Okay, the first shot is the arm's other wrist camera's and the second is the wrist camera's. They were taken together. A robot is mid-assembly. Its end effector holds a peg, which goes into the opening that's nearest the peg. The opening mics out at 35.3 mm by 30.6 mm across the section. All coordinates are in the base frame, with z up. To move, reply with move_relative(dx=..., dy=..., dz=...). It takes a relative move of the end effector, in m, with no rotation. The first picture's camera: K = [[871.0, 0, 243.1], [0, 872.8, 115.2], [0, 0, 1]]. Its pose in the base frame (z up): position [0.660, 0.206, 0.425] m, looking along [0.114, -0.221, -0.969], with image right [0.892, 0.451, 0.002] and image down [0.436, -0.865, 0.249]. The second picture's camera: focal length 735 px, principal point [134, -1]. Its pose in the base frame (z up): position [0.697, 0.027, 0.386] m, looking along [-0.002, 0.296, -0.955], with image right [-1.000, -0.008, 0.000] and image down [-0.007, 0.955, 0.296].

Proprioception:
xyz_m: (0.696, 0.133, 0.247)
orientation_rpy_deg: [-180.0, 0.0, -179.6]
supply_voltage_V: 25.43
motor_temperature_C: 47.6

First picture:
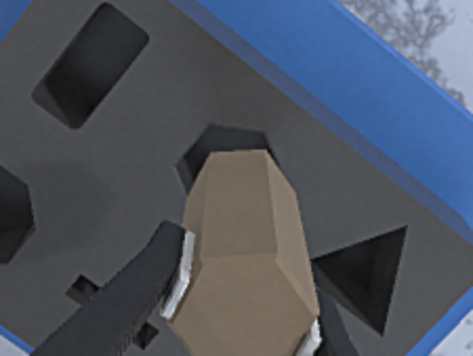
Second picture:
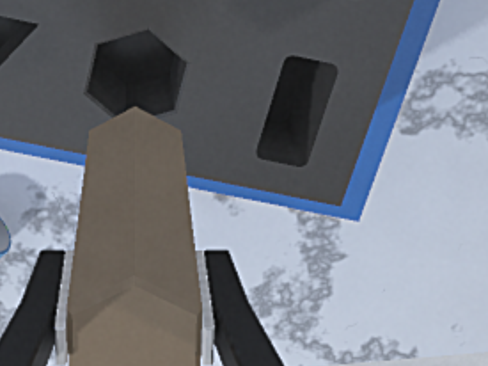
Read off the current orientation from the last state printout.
[-180.0, 0.0, -179.6]
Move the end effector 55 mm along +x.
move_relative(dx=0.055, dy=0.000, dz=0.000)
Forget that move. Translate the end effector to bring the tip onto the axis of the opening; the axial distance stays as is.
move_relative(dx=0.000, dy=-0.007, dz=0.000)
